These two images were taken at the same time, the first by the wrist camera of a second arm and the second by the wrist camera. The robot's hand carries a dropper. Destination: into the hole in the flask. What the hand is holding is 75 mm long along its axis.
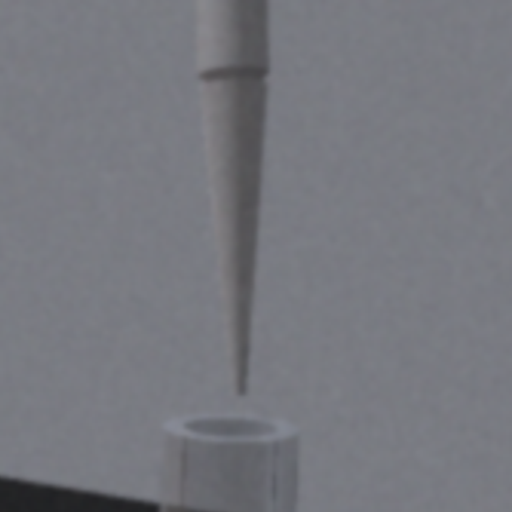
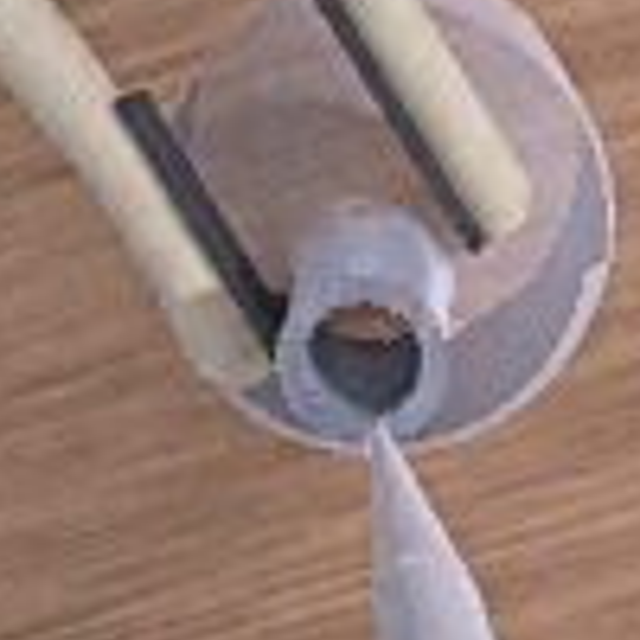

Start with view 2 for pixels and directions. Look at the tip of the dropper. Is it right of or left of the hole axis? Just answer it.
right

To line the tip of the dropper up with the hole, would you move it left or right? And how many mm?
left, 1 mm

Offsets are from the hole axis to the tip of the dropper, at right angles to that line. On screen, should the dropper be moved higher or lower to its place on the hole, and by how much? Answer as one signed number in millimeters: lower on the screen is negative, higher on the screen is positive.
+4 mm

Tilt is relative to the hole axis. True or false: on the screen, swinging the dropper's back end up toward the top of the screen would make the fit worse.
False

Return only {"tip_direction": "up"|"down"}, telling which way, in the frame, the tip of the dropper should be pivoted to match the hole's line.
{"tip_direction": "down"}

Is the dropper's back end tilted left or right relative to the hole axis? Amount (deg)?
right, 6.3°
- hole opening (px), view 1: (230, 427)
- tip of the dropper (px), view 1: (239, 396)
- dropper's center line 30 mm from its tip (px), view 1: (233, 36)
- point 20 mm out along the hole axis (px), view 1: (238, 176)
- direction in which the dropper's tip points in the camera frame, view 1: [0.01, 1.00, -0.01]
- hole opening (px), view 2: (362, 360)
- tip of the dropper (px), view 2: (378, 434)
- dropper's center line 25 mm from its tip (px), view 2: (422, 596)
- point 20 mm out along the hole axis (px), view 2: (355, 425)
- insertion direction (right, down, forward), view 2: [0.12, -0.06, 0.99]
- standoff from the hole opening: 2 mm
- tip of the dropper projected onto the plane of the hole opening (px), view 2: (378, 428)
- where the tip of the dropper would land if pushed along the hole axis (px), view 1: (238, 416)
